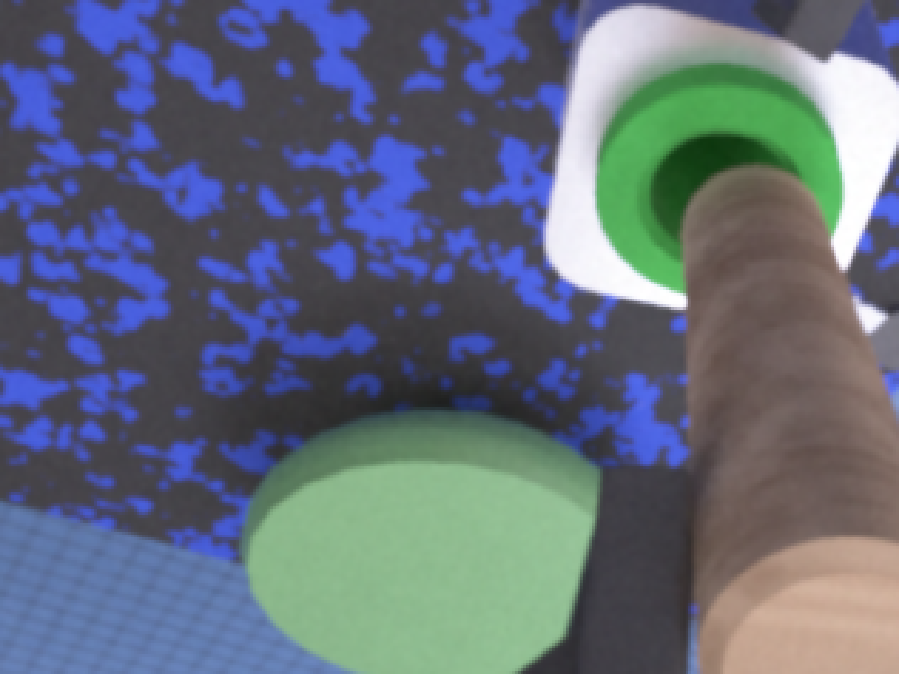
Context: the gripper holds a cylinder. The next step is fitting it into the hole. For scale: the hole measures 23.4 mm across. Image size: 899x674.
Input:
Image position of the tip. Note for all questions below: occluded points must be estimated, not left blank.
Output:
(753, 231)
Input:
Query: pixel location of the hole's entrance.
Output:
(721, 202)
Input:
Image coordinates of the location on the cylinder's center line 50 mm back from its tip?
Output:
(781, 375)
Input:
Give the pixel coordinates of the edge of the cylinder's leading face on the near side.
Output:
(748, 174)
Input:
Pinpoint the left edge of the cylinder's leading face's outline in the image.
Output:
(694, 236)
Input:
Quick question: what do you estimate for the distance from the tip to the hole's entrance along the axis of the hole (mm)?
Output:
5 mm
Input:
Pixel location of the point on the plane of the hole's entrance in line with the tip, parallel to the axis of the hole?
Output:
(751, 215)
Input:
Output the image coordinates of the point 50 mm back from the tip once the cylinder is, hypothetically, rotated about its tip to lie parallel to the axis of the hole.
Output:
(776, 451)
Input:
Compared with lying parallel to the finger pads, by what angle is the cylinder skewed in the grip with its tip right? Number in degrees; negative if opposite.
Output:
-5
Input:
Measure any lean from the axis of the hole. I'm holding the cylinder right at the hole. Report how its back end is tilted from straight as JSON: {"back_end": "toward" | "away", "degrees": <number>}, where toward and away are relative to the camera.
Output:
{"back_end": "toward", "degrees": 14}
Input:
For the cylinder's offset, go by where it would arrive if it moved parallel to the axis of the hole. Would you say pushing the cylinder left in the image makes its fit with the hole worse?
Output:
No
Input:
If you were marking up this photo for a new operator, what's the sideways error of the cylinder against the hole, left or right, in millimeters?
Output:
Right, 5 mm
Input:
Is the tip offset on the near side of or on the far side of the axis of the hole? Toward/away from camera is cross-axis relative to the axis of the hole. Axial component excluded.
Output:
far side
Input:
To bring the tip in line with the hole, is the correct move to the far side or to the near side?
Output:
near side
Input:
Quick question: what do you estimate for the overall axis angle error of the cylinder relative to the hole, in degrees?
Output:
14°
